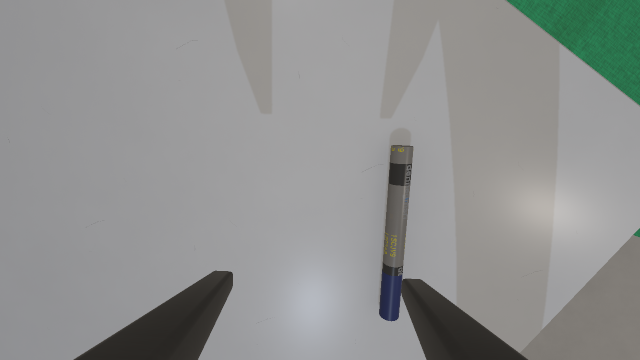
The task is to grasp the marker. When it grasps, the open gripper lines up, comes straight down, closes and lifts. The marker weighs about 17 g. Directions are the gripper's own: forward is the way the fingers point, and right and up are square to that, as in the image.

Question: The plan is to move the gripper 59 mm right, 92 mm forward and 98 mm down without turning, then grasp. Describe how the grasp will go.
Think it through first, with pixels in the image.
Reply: Open fingertips: [339, 325] and [428, 329]
Their height above the table: 6 mm
Way in: clear.
Between the pads: nothing. They close 9 mm to the side of it.
Answer: The fingers miss it, and close on air.

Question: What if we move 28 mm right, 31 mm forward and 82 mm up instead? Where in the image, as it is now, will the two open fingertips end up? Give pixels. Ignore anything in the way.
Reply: [304, 98] and [456, 104]

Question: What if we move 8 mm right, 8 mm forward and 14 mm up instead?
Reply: [255, 244] and [417, 251]

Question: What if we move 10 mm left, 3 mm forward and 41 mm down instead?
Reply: [216, 350] and [370, 356]

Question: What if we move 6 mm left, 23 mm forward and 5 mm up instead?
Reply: [236, 246] and [379, 251]

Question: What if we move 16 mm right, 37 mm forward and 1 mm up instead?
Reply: [280, 242] and [410, 248]

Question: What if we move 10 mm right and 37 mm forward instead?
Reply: [271, 244] and [401, 250]

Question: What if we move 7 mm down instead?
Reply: [233, 292] and [400, 299]
